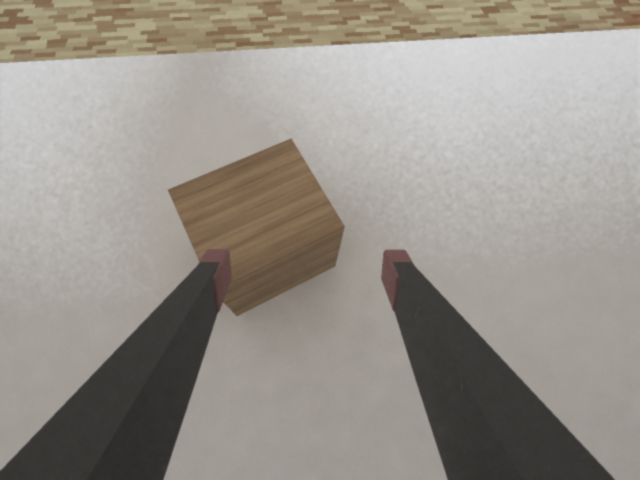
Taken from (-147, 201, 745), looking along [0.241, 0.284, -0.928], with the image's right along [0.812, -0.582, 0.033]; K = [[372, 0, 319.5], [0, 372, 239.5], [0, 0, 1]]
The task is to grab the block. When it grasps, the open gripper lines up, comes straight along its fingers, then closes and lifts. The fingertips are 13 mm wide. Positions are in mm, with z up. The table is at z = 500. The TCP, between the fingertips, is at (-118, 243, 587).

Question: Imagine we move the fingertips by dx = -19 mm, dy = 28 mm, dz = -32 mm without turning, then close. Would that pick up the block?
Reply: No

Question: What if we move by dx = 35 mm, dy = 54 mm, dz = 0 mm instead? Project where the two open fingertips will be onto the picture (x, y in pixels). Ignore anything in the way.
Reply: (236, 143) and (368, 144)

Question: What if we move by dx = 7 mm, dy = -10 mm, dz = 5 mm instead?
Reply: (256, 271) and (412, 270)
